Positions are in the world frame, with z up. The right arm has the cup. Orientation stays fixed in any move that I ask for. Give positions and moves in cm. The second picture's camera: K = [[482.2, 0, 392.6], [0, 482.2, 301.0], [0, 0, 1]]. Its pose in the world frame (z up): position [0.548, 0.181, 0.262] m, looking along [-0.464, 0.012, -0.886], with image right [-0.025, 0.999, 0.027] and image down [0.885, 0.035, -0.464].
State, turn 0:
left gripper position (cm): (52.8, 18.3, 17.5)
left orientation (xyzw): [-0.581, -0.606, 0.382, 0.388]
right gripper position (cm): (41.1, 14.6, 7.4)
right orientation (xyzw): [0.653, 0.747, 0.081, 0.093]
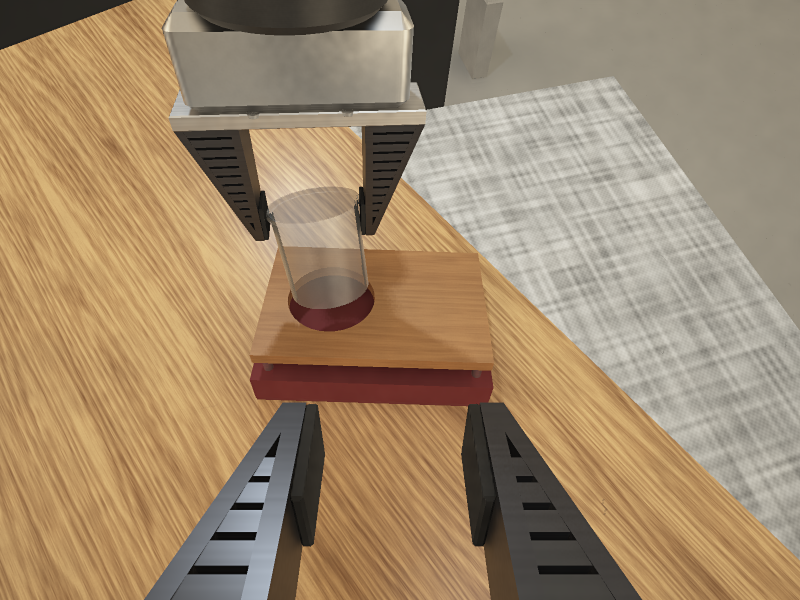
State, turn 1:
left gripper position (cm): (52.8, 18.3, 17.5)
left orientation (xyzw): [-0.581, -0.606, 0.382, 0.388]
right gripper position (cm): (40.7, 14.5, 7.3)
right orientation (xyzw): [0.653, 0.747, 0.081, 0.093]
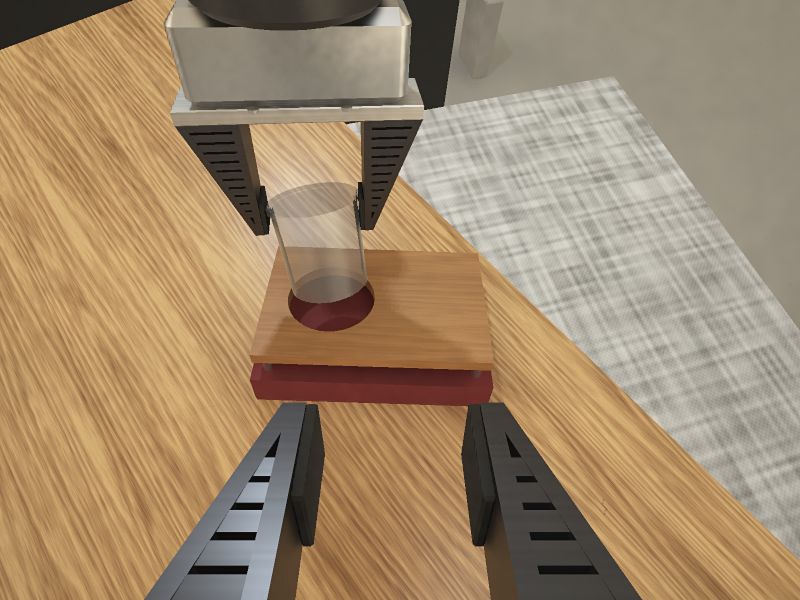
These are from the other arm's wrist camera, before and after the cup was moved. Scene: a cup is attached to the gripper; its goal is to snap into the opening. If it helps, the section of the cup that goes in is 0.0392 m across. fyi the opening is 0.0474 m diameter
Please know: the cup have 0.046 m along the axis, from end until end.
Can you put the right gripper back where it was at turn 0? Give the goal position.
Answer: (41.1, 14.6, 7.4)
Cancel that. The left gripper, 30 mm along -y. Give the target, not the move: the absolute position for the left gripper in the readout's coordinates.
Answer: (52.8, 15.3, 17.5)
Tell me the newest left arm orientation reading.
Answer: [-0.581, -0.606, 0.382, 0.388]
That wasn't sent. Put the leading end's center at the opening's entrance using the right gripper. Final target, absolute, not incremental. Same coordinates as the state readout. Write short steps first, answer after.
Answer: Now at (40.7, 14.5, 7.3)
Move by (0.0, -0.1, -1.6)
x: 40.7 + 0.0 = 40.7
y: 14.5 - 0.1 = 14.4
z: 7.3 - 1.6 = 5.7
So: (40.7, 14.4, 5.7)
